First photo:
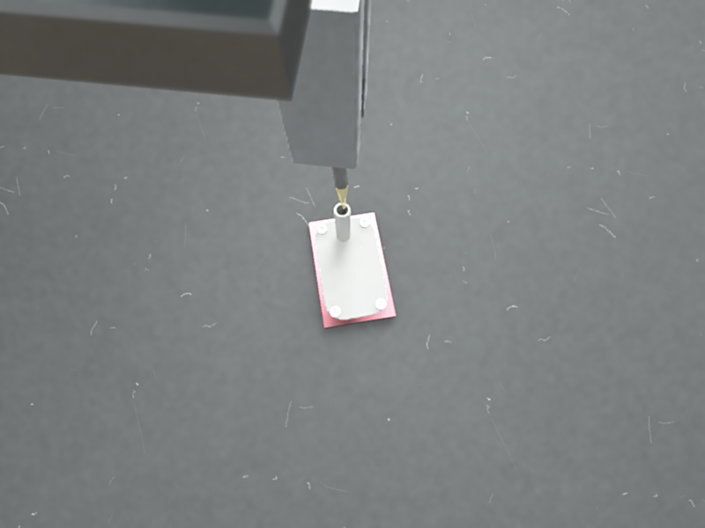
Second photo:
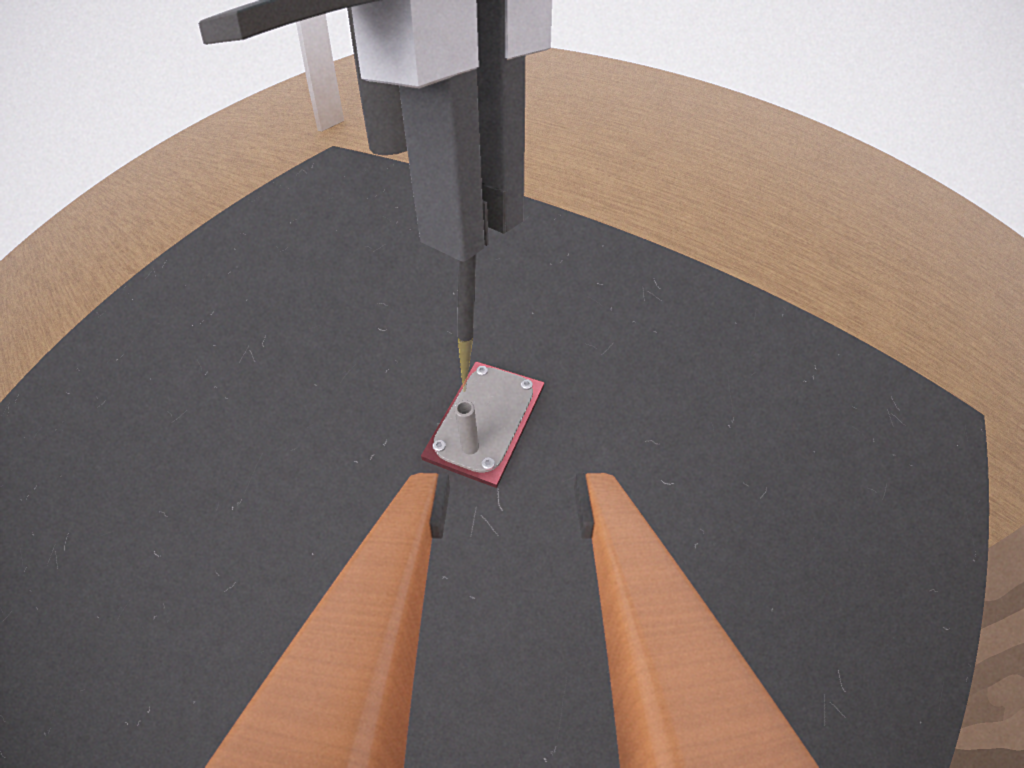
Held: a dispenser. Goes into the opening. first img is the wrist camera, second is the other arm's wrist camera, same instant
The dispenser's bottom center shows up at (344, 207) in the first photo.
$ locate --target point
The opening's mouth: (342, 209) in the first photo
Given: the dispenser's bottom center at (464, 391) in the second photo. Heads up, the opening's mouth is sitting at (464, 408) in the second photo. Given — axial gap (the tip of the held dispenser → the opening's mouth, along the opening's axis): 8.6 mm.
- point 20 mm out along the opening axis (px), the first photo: (341, 192)
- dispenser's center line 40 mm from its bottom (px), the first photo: (340, 176)
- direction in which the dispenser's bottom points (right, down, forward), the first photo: [0.02, 0.21, 0.98]
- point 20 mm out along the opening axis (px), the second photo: (460, 381)
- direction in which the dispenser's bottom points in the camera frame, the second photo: [-0.08, 0.70, 0.71]
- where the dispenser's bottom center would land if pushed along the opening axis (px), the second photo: (466, 402)
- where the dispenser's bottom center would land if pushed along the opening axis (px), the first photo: (344, 214)
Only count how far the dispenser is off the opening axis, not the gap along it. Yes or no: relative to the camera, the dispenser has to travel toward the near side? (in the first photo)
No
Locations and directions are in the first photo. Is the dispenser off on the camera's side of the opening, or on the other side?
the camera's side
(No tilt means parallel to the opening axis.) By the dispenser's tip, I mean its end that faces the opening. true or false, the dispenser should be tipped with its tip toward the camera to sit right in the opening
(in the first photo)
true
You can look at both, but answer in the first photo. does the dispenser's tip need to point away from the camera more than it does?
no
